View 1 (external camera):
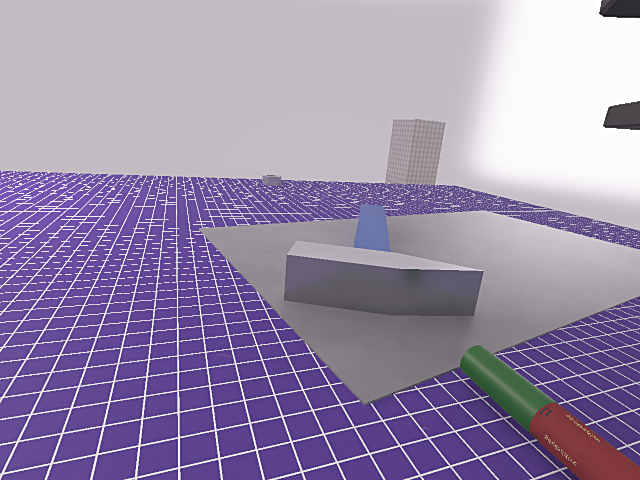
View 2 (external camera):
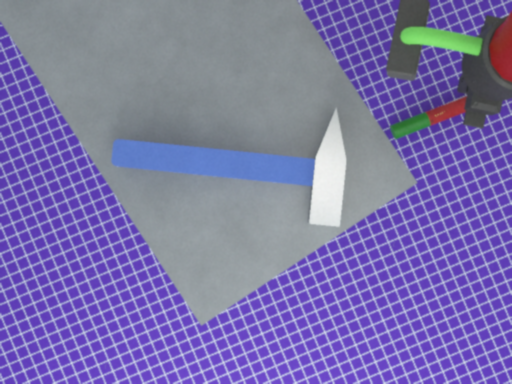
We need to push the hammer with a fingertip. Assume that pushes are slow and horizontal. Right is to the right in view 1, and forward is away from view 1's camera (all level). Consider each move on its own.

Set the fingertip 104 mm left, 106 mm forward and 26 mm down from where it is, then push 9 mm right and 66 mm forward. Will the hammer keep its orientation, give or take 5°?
No

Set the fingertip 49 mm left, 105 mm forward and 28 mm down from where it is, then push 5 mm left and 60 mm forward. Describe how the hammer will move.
It slides, and turns counterclockwise by about 35° (seen from above).

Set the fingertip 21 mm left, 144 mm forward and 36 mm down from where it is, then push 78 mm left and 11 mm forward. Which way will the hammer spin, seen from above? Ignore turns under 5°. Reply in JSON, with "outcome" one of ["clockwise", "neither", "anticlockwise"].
{"outcome": "neither"}

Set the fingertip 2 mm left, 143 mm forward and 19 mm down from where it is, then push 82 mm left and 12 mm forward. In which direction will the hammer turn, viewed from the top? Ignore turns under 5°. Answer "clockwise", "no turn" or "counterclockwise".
no turn

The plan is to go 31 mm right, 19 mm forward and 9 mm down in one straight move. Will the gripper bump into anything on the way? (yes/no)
no
